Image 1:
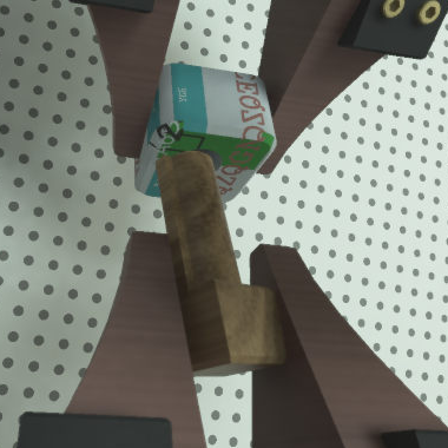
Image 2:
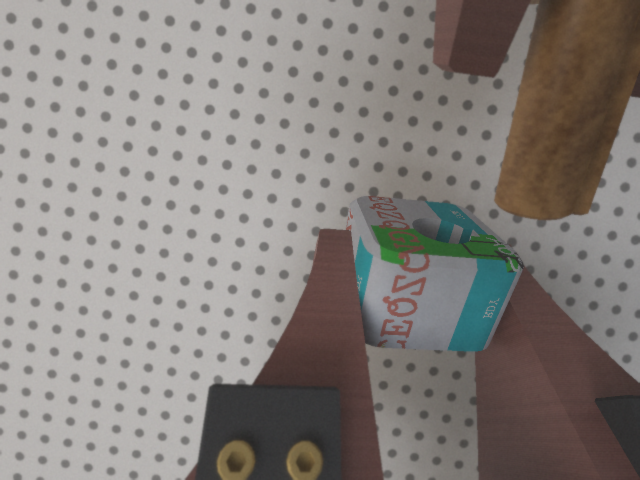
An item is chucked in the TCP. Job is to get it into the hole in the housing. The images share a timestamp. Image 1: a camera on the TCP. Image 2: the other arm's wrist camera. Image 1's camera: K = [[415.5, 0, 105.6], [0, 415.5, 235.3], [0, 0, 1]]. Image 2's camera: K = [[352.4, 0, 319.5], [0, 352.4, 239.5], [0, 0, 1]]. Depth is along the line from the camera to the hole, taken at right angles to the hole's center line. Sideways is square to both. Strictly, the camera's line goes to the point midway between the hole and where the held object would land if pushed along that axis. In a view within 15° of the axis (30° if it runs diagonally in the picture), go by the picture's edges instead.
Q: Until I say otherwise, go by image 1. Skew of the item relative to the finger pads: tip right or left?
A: Left
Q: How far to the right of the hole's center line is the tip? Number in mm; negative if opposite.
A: -3
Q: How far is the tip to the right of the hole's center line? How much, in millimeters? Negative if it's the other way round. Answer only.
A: -3
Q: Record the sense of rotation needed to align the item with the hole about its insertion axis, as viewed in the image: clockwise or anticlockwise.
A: anticlockwise
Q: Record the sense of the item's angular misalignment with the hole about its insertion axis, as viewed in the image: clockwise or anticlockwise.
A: clockwise
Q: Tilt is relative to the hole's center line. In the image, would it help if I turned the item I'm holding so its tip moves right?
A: Yes
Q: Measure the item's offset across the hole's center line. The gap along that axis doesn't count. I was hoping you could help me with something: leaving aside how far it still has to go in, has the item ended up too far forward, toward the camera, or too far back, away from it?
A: forward
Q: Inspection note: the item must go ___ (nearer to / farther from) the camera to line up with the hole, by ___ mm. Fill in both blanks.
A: Farther from, 14 mm
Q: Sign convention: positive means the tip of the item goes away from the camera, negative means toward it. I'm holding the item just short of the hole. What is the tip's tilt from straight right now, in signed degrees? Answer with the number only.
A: -4
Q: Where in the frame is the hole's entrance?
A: [198, 164]
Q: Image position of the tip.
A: [185, 165]
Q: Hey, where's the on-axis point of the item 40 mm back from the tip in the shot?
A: [224, 354]
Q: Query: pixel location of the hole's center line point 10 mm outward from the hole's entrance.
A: [201, 197]
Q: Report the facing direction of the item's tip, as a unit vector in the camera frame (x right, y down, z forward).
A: [-0.09, -0.90, 0.43]
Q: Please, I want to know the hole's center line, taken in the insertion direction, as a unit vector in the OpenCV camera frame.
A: [0.03, -0.88, 0.47]
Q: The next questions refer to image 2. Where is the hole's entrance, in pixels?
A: [441, 230]
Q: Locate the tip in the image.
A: [530, 208]
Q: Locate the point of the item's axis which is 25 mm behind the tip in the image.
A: [580, 32]
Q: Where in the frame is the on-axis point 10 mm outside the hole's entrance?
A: [455, 183]
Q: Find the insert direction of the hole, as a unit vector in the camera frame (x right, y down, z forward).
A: [-0.12, 0.88, 0.45]
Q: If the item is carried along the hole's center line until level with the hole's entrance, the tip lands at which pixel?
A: [508, 262]
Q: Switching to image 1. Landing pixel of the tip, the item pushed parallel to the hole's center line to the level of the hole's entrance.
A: [182, 128]
